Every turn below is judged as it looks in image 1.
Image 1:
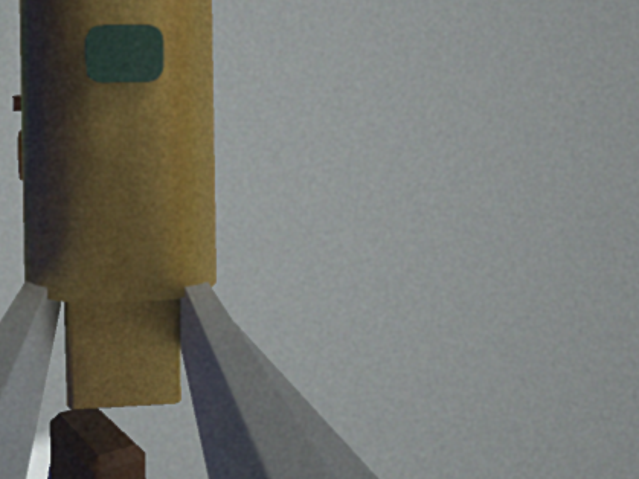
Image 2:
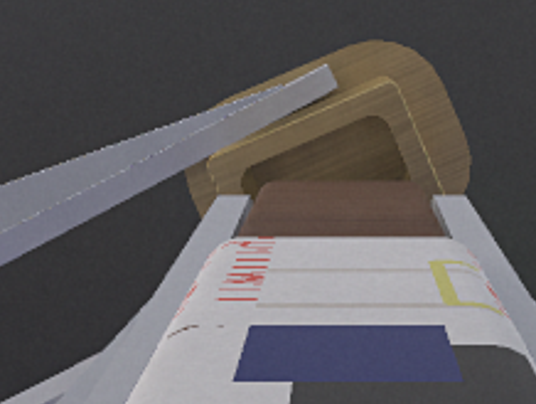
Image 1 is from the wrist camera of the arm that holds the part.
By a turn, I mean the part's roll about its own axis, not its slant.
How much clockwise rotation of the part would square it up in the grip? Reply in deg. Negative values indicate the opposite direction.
4.4
